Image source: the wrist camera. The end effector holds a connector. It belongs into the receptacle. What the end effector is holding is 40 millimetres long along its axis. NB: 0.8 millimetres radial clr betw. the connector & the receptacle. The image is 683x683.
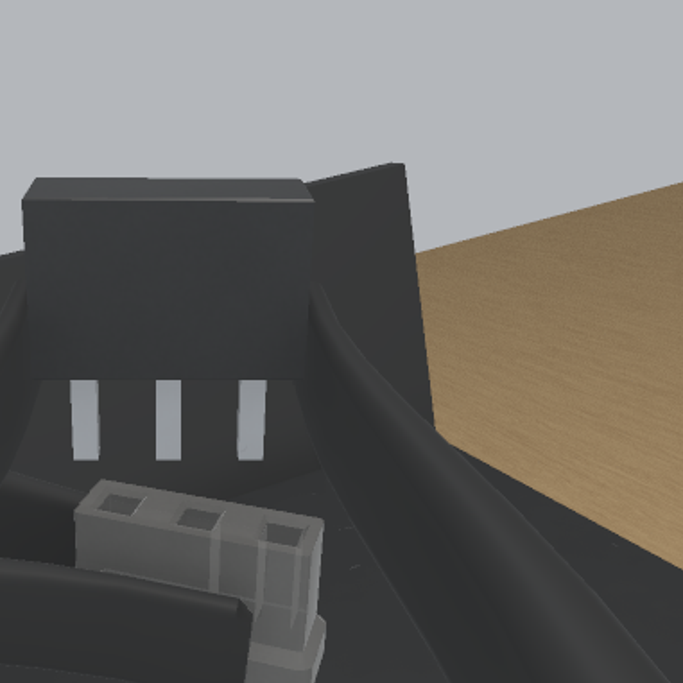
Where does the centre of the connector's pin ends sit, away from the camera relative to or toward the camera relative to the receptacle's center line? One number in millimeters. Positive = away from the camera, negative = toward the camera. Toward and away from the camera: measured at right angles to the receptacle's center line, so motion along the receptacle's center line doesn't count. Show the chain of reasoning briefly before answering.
Leading end at (168, 454), receptacle at (198, 515)
Gap along the axis ≈ 5.1 mm
Pushed straight in, it lands at (168, 484)
Its miss has a component of 30.7 px away from the camera
Scale that way ≈ 3.5 px/mm
Offset = 30.7 / 3.5 = 8.8 mm
=> 8.8
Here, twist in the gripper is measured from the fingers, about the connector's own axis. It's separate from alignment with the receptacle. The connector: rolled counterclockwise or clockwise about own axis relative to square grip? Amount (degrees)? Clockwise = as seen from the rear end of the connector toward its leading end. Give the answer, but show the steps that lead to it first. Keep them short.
Across its leading end, its midline runs from (74, 454) to (261, 454)
Square in the fingers, that would run from (74, 454) to (261, 454)
So it's rolled about 0°
=> 0°
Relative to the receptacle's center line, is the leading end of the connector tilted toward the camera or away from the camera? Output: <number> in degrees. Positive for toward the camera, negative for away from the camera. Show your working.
Leading end at (168, 454)
30 mm back along its center line: (168, 257)
If it were straight, that would be at (170, 257)
The difference has a component of 0.1 px away from the camera
At about 2.07 px/mm, that's 0.1 / 2.07 = 0.0 mm
Its rear end leans asin(0.0 / 30) = 0° that way
=> 0
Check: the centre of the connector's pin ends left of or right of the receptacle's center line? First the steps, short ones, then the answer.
Leading end at (168, 454), receptacle at (198, 515)
Gap along the axis ≈ 5.1 mm
Pushed straight in, it lands at (168, 484)
Its miss has a component of 30.8 px left
Scale that way ≈ 6.88 px/mm
Offset = 30.8 / 6.88 = 4.5 mm
=> left
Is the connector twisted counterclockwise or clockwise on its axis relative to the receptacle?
counterclockwise
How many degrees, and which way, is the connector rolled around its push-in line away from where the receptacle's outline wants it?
19° counterclockwise.
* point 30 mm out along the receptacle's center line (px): (203, 315)
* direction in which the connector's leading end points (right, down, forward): [-0.01, 0.93, 0.38]
